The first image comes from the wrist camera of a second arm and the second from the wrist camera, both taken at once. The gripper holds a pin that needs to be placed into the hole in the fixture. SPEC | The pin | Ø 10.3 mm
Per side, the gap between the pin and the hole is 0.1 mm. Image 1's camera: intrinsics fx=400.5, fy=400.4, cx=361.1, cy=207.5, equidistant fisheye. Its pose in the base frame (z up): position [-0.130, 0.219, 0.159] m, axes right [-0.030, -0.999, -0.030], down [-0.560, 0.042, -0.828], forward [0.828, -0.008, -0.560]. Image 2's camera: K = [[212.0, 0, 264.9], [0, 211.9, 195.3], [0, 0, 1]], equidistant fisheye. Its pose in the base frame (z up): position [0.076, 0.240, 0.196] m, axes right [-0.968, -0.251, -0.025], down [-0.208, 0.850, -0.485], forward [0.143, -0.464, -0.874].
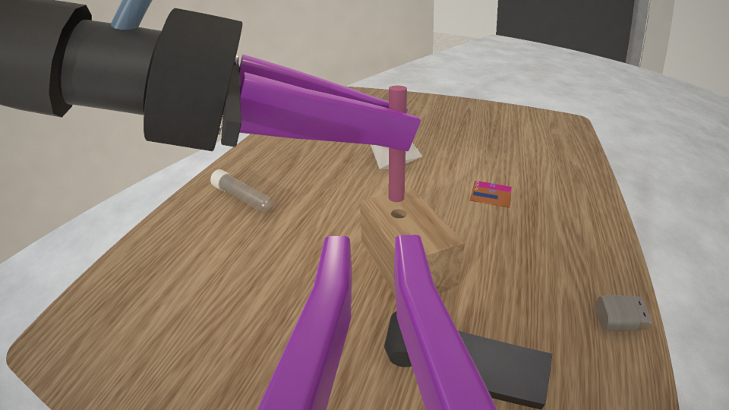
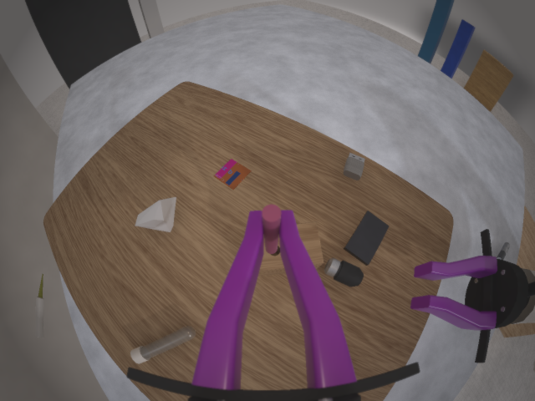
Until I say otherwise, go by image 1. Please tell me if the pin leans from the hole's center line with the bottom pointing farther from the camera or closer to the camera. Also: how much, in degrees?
0°
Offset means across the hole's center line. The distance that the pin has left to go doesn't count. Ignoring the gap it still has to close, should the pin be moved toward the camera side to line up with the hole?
Yes
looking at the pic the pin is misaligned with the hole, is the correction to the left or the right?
to the right
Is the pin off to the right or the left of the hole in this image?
The left
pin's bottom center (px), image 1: (396, 197)
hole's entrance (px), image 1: (398, 213)
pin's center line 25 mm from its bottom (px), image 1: (397, 163)
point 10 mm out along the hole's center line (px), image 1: (399, 201)
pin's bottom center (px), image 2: (271, 248)
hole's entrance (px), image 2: (274, 250)
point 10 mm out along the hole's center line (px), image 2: (274, 247)
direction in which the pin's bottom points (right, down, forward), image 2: [0.02, 0.48, 0.87]
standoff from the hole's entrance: 10.8 mm
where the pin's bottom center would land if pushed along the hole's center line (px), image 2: (271, 251)
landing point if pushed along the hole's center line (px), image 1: (396, 211)
